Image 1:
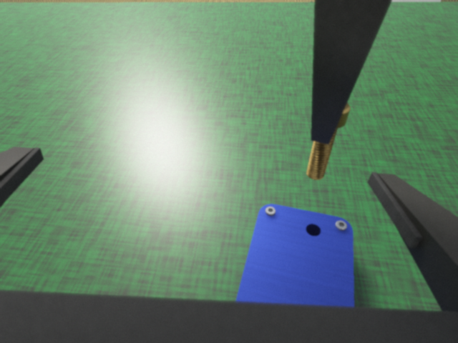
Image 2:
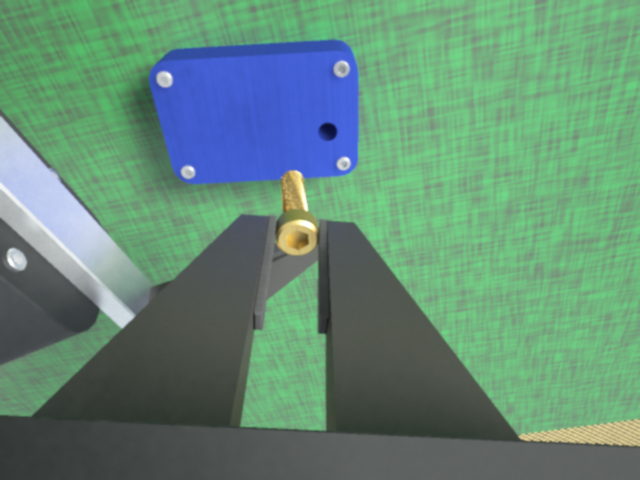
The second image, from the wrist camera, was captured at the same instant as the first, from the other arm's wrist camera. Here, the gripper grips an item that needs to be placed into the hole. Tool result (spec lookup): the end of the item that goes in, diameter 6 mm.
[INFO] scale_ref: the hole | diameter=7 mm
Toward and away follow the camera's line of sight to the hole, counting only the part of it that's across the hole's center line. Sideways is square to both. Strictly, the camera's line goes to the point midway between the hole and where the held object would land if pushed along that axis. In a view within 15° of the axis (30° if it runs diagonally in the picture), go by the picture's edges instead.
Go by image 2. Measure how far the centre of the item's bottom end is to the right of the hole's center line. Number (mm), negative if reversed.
-10.9
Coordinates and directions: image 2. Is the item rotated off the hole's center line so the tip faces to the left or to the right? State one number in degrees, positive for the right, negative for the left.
-4.2
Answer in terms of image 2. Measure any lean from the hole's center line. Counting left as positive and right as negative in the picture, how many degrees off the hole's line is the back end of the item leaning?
-4.2°
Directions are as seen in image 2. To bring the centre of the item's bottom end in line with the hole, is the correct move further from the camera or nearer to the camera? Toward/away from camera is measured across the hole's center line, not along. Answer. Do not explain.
Further
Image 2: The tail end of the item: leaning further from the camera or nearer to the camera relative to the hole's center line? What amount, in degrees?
Further, 0.1°
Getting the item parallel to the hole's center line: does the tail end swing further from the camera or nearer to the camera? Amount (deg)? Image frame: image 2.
Nearer, 0.1°
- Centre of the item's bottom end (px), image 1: (315, 174)
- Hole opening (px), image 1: (313, 229)
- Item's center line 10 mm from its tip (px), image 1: (321, 151)
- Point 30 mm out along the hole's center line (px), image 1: (326, 187)
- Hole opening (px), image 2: (327, 131)
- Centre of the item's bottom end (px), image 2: (292, 180)
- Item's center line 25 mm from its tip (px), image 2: (297, 236)
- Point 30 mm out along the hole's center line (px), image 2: (331, 171)
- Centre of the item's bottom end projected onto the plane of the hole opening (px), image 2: (296, 115)
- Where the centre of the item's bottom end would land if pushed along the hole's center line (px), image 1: (296, 245)
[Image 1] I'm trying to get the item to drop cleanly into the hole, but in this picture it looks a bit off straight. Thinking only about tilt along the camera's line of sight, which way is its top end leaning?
Away from the camera
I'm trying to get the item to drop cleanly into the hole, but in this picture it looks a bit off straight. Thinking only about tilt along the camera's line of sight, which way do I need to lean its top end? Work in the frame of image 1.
Toward the camera
